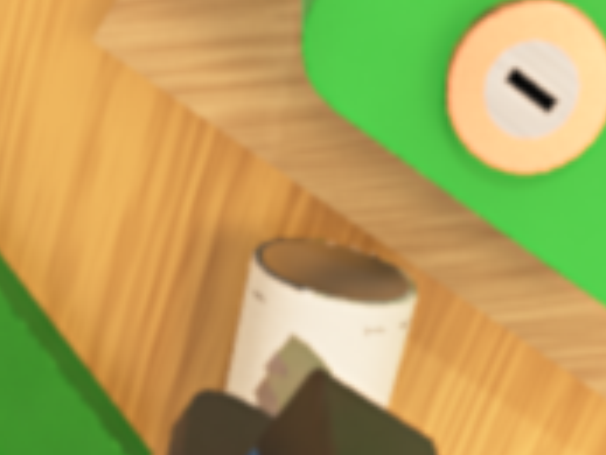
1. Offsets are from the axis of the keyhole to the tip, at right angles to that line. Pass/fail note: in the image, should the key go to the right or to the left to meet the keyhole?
To the right

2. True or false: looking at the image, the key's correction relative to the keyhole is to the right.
True

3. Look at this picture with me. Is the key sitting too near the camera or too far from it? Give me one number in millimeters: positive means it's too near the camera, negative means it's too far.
-1.9 mm
